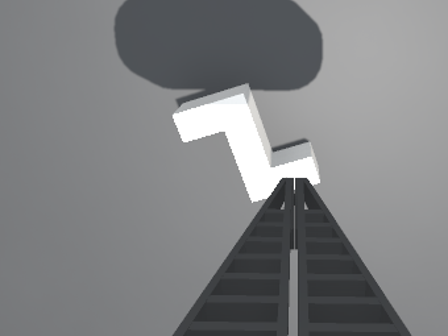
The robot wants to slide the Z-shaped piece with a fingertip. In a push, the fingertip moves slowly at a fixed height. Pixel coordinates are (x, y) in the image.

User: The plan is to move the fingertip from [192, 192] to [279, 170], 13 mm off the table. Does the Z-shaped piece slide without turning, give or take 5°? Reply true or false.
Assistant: false
